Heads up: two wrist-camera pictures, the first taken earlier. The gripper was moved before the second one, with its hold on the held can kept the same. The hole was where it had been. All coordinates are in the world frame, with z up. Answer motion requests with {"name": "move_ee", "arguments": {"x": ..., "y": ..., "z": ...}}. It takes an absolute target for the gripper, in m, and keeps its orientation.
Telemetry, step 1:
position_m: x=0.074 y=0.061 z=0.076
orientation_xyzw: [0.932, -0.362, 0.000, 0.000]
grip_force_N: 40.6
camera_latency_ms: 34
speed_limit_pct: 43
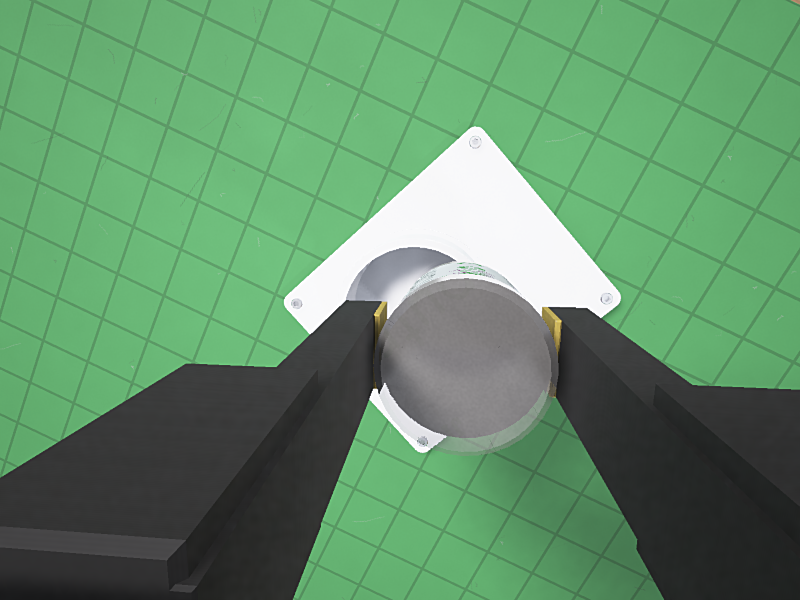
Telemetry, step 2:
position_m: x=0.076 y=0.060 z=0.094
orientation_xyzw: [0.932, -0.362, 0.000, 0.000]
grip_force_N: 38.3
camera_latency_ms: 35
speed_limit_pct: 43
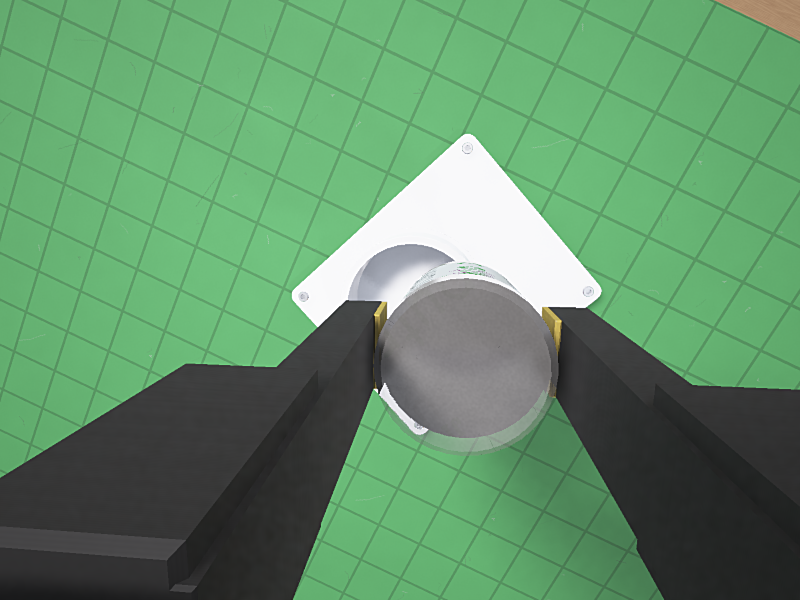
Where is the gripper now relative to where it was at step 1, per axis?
x=0.002 y=-0.001 z=0.018
